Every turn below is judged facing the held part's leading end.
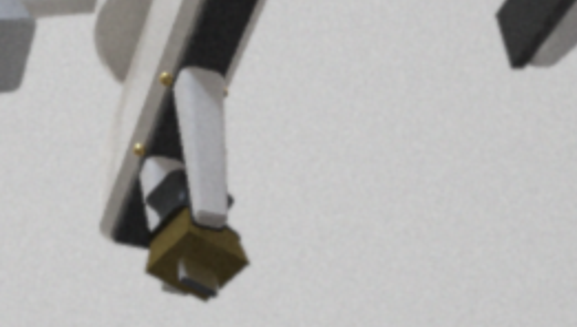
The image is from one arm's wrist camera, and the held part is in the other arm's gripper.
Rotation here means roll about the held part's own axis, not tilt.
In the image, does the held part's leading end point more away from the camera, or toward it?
Toward
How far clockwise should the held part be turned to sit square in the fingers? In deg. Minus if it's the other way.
-20
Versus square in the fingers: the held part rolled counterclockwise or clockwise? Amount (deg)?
20° clockwise
